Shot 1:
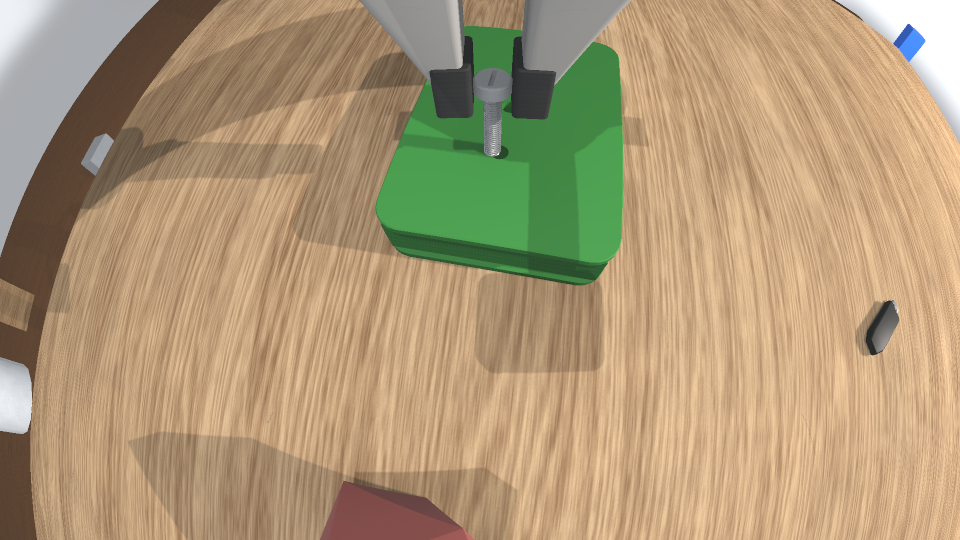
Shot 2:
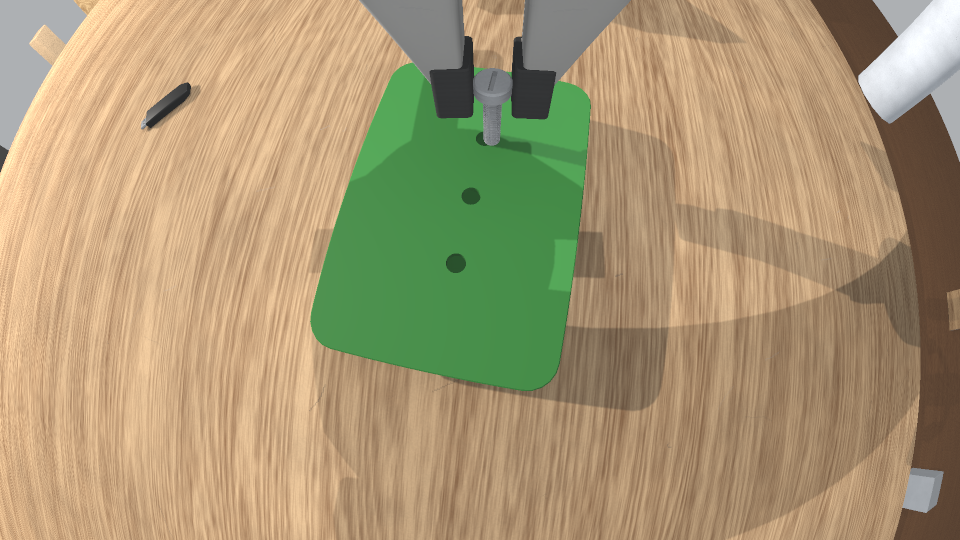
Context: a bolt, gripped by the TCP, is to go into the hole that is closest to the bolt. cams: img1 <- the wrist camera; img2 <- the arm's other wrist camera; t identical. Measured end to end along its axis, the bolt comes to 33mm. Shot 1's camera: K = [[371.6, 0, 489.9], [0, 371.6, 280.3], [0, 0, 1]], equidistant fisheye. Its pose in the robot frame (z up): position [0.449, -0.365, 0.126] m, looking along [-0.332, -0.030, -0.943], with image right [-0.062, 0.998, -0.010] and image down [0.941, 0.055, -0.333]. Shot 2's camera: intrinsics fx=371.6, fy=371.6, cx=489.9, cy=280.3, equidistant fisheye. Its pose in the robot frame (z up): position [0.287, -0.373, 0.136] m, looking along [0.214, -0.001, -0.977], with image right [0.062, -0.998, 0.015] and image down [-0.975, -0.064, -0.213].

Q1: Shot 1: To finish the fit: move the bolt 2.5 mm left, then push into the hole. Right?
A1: Not yet. That move goes the wrong way. Tilt the bolt's top 2° toward the camera, pivoting on its leading end. Move the bolt 2.5 mm right. Then slide it straight in.
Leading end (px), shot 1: (492, 150)
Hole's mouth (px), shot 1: (499, 152)
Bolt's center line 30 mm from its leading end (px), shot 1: (492, 85)
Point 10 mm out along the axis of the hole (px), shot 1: (499, 133)
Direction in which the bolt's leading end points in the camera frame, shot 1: [0.00, 0.37, 0.93]
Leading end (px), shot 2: (491, 139)
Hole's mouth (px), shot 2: (484, 138)
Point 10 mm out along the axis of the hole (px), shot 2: (484, 122)
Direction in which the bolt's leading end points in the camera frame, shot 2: [-0.01, 0.18, 0.98]
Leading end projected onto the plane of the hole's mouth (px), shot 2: (491, 139)
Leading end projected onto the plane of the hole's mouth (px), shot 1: (492, 151)
